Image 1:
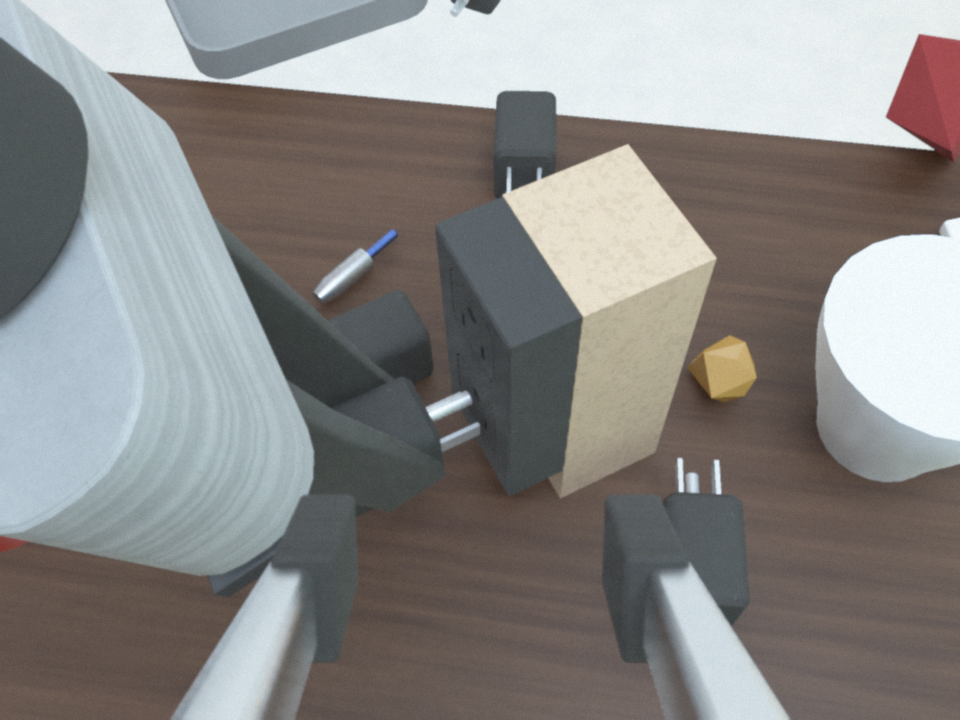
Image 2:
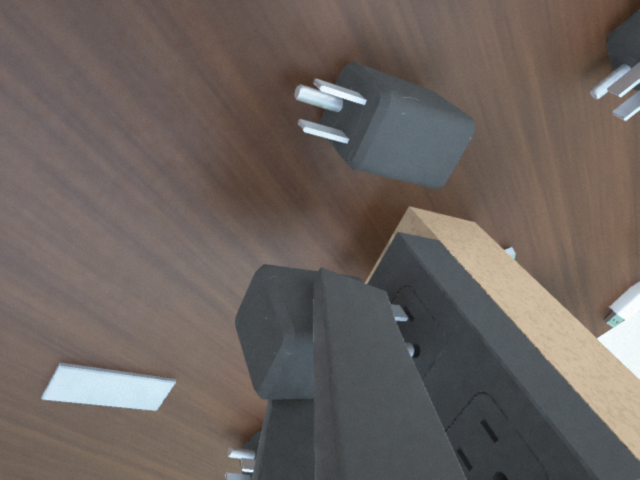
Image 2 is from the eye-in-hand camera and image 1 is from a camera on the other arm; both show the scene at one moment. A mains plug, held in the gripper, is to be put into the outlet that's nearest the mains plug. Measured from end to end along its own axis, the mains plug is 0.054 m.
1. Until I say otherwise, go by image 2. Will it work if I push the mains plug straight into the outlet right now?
Yes. It's lined up and straight, so slide it straight in.
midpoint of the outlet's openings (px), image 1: [476, 402]
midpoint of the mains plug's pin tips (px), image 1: [470, 405]
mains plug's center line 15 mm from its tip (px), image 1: [429, 424]
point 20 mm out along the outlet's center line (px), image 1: [421, 427]
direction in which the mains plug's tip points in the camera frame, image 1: [0.89, -0.40, 0.21]
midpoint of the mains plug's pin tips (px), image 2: [401, 337]
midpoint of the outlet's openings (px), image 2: [406, 337]
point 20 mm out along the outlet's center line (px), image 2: [359, 334]
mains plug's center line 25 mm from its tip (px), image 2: [340, 333]
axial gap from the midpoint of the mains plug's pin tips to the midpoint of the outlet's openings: 2.2 mm
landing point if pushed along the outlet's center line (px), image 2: [406, 337]
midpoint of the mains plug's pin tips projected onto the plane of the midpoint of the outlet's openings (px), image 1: [476, 402]
